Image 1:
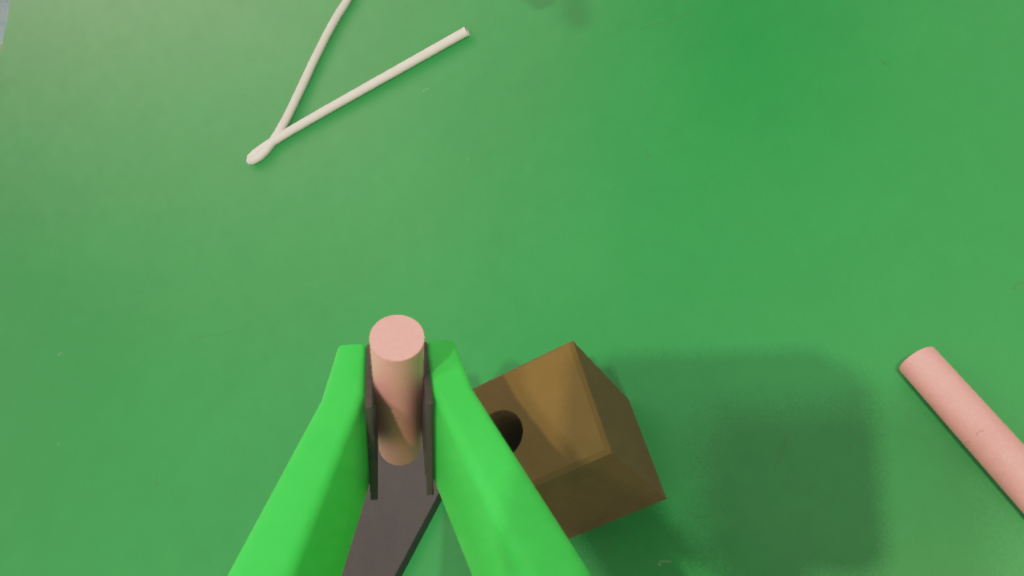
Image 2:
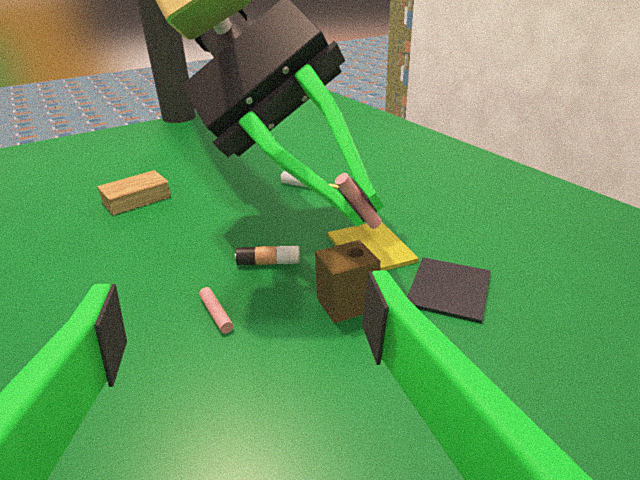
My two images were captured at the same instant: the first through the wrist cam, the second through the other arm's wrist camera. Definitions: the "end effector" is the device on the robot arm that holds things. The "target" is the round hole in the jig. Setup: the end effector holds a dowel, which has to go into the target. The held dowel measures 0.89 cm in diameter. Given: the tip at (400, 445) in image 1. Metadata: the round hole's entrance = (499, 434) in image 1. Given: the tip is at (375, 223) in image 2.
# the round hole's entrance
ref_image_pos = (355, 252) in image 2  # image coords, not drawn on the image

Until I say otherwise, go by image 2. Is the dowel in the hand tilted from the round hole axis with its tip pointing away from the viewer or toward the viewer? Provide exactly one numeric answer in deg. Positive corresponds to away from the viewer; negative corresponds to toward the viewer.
15
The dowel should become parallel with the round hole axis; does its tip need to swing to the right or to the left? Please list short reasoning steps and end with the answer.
Tip at (375, 223)
30 mm back along its center line: (352, 193)
If it were straight, that would be at (377, 181)
The difference has a component of 24.4 px to the left
At about 1.62 px/mm, that's 24.4 / 1.62 = 15.1 mm
Its tail end leans asin(15.1 / 30) = 30° that way, so its tip points to the right
Answer: left
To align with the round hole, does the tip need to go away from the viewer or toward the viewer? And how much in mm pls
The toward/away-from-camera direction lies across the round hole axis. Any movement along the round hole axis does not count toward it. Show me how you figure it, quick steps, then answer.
Image 2: tip at (375, 223), round hole at (355, 252)
Image 1: tip at (400, 445), round hole at (499, 434)
Let g be the gap along the axis, d the offset away from image 2's camera, and s the offset to the right in image 2
s ≈ 12.8 mm
In image 2 it looks 19.4 mm out along the axis: 0.83 g + 0.56 d - 0.01 s = 19.4
In image 1 it looks 13.3 mm across the axis (down is positive): 0.92 d + 0.39 s = 13.3
Solving: g = 17.4 mm, d = 9.0 mm
Answer: 9.0 mm toward
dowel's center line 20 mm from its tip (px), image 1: (398, 402)
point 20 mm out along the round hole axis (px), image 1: (455, 405)
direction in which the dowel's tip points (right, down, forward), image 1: [-0.11, 0.59, 0.80]
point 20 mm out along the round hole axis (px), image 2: (355, 226)
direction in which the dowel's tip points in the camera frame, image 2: [0.55, 0.60, 0.58]
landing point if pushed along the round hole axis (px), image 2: (374, 245)
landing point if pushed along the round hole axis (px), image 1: (443, 467)
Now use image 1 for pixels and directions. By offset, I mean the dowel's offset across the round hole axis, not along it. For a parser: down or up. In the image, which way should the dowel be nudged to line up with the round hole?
up
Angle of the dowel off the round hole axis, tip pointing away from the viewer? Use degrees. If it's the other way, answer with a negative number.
26
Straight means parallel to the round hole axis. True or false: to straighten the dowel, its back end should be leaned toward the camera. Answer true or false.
false
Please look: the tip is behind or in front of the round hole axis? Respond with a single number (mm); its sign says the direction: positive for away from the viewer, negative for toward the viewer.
9.2
